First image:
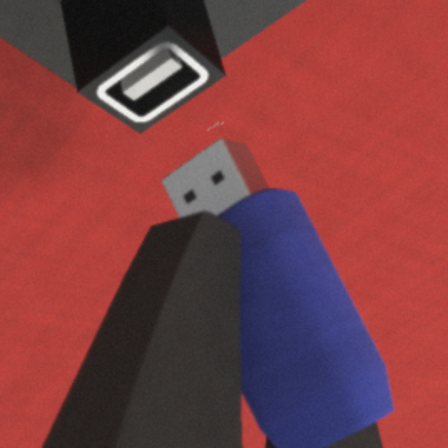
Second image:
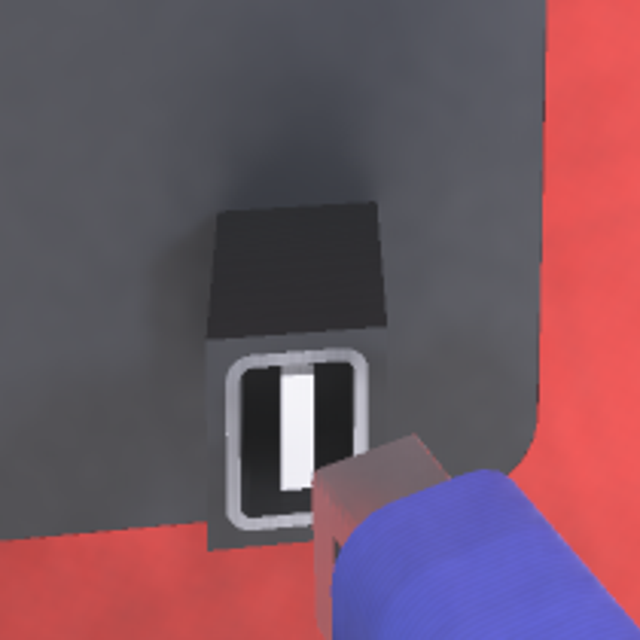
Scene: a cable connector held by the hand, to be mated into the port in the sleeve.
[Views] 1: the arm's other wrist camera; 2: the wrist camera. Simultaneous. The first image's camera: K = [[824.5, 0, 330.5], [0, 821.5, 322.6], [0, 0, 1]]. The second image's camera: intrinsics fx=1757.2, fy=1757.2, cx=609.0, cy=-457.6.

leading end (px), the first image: [203, 161]
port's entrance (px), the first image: [153, 83]
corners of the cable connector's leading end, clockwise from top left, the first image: [158, 180], [221, 136], [248, 142], [188, 184]
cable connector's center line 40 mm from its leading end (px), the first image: [331, 414]
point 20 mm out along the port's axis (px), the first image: [179, 193]
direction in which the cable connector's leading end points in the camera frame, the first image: [-0.45, -0.89, 0.10]
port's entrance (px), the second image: [297, 439]
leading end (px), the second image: [366, 528]
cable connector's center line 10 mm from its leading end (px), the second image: [431, 621]
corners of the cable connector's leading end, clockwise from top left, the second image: [309, 469], [417, 429], [421, 585], [315, 629]
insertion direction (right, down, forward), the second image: [-0.17, -0.14, 0.98]
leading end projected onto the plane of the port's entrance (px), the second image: [360, 405]
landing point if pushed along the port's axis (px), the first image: [185, 91]
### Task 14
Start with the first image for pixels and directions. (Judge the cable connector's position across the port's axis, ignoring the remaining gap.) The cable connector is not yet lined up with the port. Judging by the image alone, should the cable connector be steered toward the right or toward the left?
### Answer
Toward the left
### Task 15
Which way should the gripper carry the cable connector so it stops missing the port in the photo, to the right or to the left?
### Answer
It should carry it to the left.
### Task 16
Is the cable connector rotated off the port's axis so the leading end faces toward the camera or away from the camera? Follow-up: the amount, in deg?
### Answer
toward, 18 degrees
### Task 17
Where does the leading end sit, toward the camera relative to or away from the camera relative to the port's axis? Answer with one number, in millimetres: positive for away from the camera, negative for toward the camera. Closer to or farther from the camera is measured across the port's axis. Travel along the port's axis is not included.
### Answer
2.8
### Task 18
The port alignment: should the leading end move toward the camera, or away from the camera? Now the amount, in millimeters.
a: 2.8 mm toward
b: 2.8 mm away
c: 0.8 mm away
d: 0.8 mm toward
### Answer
a
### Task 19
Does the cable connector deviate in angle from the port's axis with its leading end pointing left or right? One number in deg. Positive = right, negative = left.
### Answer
-12
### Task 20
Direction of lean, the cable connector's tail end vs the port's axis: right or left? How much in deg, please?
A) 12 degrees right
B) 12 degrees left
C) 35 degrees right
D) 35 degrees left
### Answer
A
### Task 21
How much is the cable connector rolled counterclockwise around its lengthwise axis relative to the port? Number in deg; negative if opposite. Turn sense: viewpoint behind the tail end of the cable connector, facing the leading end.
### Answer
2
